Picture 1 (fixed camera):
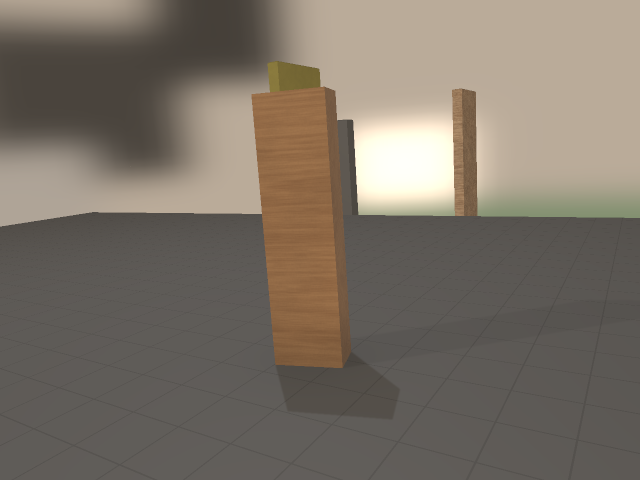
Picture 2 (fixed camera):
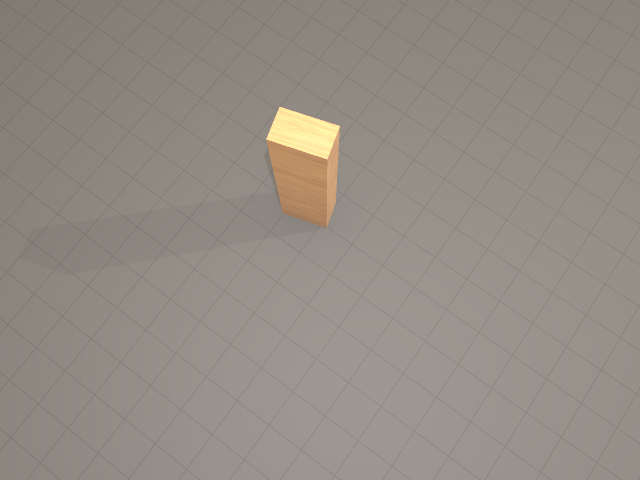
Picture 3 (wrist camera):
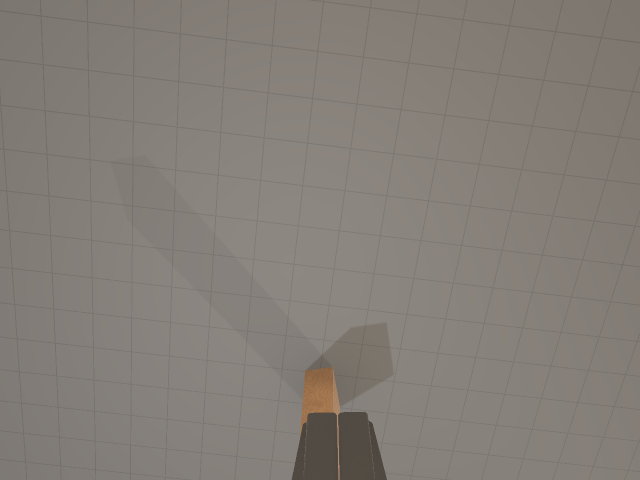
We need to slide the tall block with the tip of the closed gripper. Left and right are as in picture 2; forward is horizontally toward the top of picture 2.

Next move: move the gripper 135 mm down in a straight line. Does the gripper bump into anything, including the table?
No
